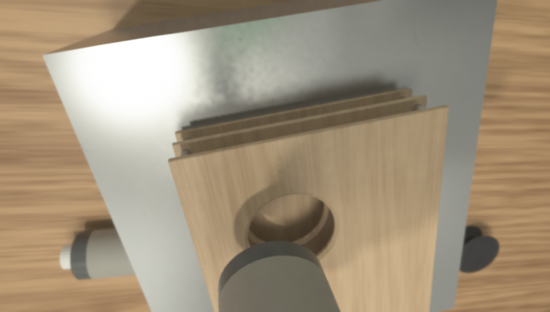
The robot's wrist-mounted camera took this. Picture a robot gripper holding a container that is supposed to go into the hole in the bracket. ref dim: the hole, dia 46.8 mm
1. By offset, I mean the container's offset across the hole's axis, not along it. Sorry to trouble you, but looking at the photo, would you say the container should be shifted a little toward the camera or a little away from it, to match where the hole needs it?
away

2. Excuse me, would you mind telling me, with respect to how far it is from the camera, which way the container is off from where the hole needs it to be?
Too near the camera

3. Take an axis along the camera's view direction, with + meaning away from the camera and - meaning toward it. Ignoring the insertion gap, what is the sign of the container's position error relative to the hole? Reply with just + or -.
-

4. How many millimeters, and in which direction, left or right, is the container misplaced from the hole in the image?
15.7 mm, left

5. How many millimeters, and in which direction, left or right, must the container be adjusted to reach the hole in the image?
15.7 mm, right

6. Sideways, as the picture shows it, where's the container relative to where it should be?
Too far left
